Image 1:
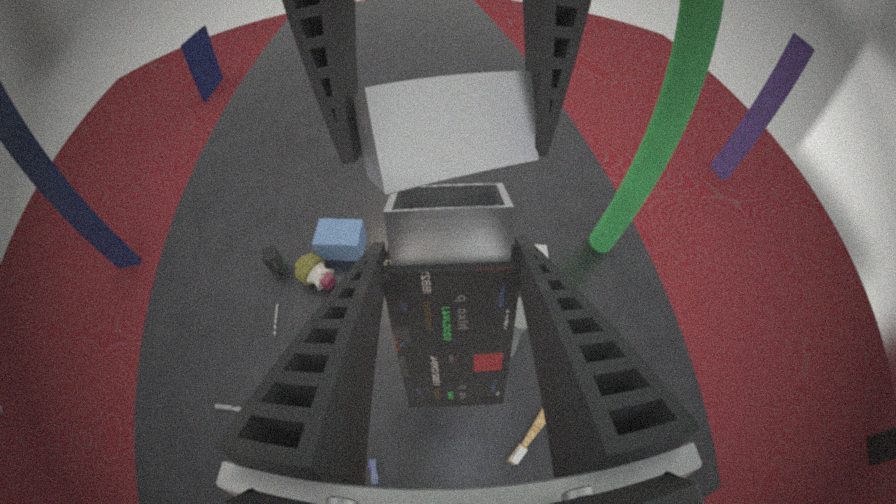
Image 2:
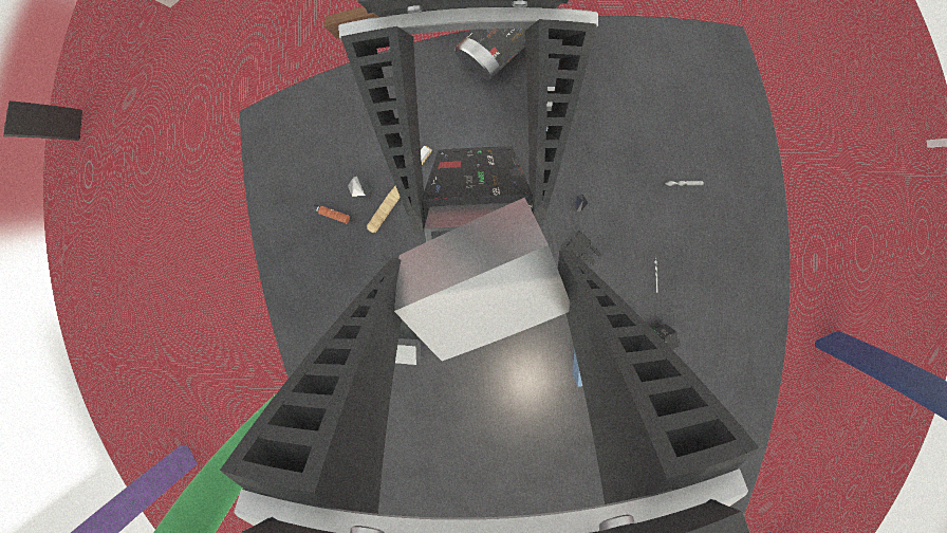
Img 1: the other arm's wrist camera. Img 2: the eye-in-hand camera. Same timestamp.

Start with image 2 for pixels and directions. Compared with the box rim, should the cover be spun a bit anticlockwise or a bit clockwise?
clockwise

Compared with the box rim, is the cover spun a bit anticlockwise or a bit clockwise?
anticlockwise

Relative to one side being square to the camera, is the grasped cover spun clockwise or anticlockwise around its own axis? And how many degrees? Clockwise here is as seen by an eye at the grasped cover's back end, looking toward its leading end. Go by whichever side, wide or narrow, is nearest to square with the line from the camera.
16 degrees anticlockwise

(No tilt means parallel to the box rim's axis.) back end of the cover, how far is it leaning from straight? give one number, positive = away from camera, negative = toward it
+5°

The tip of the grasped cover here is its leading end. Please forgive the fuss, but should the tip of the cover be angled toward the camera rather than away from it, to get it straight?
No

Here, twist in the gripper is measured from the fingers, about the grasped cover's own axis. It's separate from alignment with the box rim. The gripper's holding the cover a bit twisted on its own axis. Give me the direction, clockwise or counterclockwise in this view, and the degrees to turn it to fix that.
Clockwise, 22°

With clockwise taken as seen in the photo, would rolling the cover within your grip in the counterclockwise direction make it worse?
Yes

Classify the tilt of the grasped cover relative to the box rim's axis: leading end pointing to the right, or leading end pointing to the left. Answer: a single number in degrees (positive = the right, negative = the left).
-6

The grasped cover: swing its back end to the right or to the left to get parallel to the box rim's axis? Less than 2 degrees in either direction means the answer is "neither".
left

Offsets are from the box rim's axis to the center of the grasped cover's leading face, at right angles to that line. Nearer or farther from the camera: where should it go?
farther
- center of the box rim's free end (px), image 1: (448, 195)
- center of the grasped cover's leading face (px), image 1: (449, 167)
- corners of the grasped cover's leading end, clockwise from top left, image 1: (367, 177), (491, 150), (538, 160), (385, 195)
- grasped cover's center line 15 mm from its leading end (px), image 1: (442, 118)
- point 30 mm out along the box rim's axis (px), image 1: (444, 104)
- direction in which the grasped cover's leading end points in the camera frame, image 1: [0.13, 0.87, 0.47]
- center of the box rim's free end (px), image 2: (479, 251)
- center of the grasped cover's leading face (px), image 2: (477, 256)
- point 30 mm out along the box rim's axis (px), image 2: (480, 301)
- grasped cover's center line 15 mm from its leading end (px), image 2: (482, 284)
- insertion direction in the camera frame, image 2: [-0.02, -0.58, 0.81]
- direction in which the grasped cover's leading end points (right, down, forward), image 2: [-0.12, -0.64, 0.76]
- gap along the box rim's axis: 11.1 mm
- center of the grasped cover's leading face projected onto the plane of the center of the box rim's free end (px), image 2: (476, 240)
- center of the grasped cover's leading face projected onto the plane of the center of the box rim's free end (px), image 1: (450, 201)

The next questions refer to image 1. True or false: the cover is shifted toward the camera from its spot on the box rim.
True

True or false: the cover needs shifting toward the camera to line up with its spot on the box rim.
False
